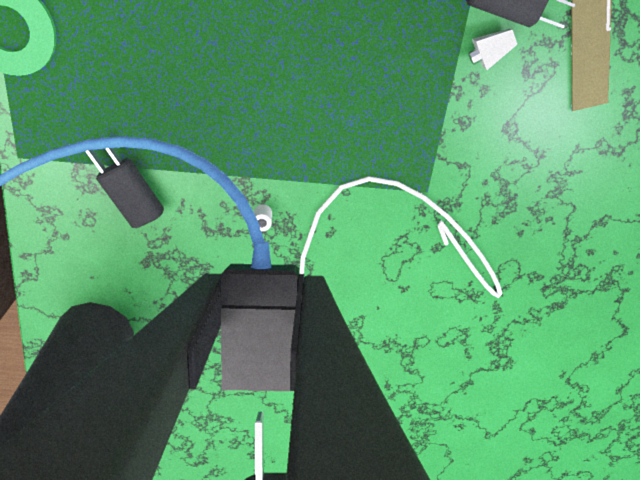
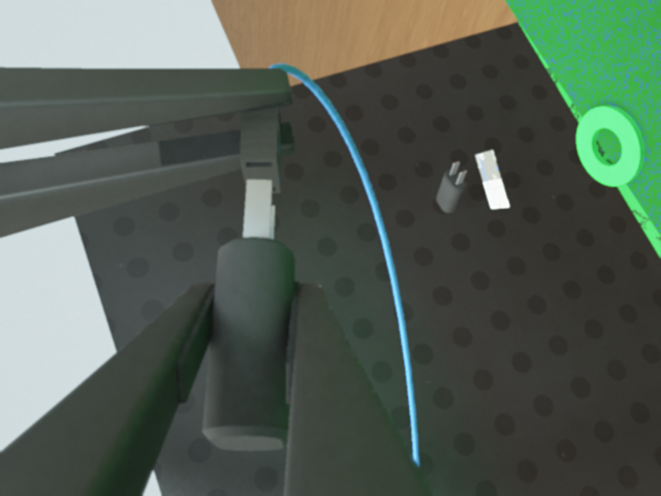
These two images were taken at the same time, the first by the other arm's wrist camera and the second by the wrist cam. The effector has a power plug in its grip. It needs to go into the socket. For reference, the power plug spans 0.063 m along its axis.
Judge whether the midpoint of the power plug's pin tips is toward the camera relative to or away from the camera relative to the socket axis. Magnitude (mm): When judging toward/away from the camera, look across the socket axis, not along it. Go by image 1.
0.4 mm away

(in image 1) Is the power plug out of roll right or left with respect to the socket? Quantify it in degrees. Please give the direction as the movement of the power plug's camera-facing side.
1° right

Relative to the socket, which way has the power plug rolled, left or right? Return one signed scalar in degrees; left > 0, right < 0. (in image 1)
-1

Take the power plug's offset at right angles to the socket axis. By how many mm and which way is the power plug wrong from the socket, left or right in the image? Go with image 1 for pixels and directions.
6.1 mm right

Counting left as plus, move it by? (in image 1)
6.1 mm
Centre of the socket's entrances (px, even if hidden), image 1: (260,382)
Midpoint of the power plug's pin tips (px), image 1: (284,416)
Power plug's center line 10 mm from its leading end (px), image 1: (285,453)
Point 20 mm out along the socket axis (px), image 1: (260,458)
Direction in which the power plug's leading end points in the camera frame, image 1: [0.00, -0.99, -0.11]
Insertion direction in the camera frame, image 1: [0.02, -0.99, -0.13]
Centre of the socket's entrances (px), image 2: (261,177)
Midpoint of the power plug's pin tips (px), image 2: (261,193)
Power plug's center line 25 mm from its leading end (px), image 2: (257,280)
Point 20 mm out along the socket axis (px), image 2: (259,241)
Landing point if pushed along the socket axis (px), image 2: (262,165)
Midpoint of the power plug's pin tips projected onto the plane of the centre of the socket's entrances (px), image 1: (285,382)
